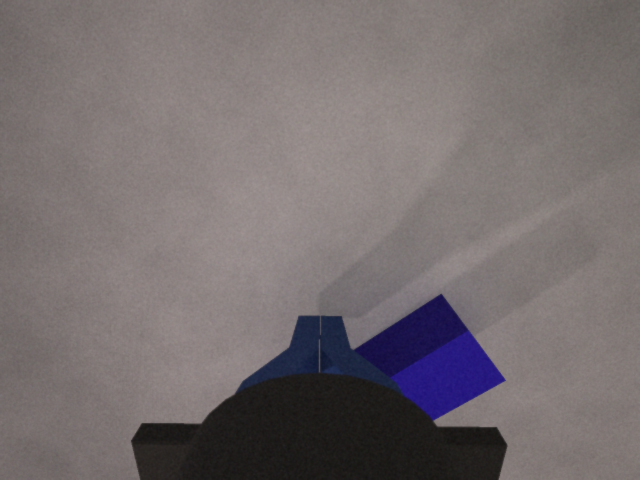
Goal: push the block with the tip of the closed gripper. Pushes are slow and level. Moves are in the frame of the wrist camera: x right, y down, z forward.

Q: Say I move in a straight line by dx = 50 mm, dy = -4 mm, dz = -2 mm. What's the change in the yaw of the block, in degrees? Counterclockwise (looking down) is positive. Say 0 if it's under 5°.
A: -24

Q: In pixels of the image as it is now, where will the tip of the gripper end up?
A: [437, 318]

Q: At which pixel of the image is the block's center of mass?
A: [412, 368]

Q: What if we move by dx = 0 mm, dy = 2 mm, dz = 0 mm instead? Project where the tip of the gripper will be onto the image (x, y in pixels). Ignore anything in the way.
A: [320, 331]

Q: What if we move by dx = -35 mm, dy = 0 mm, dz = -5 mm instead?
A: [235, 331]

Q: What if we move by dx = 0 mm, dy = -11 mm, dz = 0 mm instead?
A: [320, 302]
